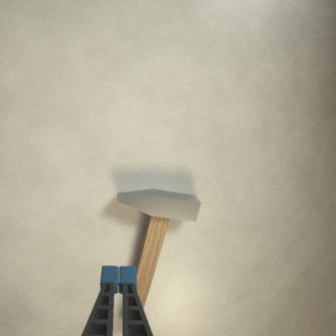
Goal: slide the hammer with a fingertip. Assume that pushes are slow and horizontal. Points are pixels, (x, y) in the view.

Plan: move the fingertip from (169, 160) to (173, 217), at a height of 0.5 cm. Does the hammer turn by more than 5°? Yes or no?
Yes
